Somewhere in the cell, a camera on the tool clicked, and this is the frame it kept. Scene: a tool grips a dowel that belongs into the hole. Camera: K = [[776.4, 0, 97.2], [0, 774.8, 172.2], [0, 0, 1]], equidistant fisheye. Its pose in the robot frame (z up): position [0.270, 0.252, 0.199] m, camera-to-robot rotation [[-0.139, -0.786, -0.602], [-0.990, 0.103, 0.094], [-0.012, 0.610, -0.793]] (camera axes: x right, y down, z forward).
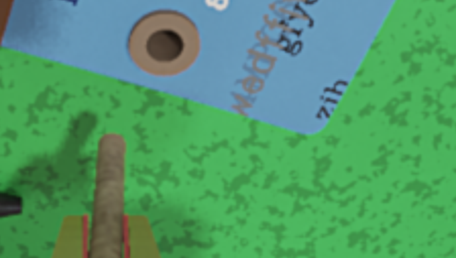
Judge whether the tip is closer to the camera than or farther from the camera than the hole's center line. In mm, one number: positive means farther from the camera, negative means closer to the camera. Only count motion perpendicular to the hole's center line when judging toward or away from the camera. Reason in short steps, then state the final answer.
Tip at (111, 144), hole at (164, 45)
Gap along the axis ≈ 3.3 mm
Pushed straight in, it lands at (111, 136)
Its miss has a component of 87.8 px farther from the camera
Scale that way ≈ 3.4 px/mm
Offset = 87.8 / 3.4 = 25.8 mm
Answer: 25.8
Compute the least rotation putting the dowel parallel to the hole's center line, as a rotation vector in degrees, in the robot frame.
[2, 1, 0]
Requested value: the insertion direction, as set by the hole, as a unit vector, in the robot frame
[0.00, 0.00, -1.00]
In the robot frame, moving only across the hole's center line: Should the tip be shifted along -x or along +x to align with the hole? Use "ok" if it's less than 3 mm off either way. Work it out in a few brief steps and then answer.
Move right ≈ 14.5 mm, along [-0.06, -1.00, 0.00]
Move farther from the camera ≈ -25.8 mm, along [-1.00, 0.06, 0.00]
x: 14.5 × -0.06 + -25.8 × -1.0 = 24.9 mm
Answer: +x
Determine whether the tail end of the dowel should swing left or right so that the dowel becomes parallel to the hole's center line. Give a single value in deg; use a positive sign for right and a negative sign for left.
2
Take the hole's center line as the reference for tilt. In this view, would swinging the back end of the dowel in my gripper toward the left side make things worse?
Yes
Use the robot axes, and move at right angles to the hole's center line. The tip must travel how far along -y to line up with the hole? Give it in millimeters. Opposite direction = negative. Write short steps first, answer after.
Move right ≈ 14.5 mm, along [-0.06, -1.00, 0.00]
Move farther from the camera ≈ -25.8 mm, along [-1.00, 0.06, 0.00]
y: 14.5 × -1.0 + -25.8 × 0.06 = -16.0 mm
Answer: 16.0
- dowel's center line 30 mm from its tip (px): (107, 223)
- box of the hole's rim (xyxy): [146, 29, 183, 62]
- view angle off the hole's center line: 28 degrees
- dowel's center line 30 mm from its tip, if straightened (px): (112, 221)
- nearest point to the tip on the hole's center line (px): (165, 52)
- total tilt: 2 degrees
